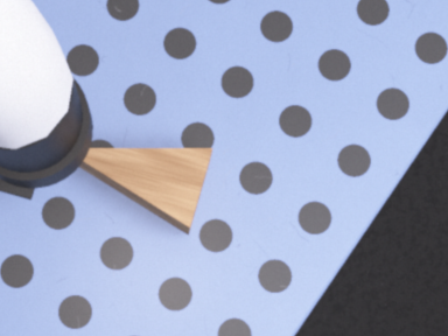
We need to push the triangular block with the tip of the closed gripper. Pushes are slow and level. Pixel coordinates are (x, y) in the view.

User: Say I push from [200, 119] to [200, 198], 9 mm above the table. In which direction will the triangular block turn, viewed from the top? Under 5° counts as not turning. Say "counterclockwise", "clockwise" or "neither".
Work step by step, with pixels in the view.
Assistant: In the view, it goes mostly down.
The center of mass is at [155, 180].
The push's line passes right of the center of mass.
Pushing down, right of the center of mass, turns it clockwise.
Answer: clockwise
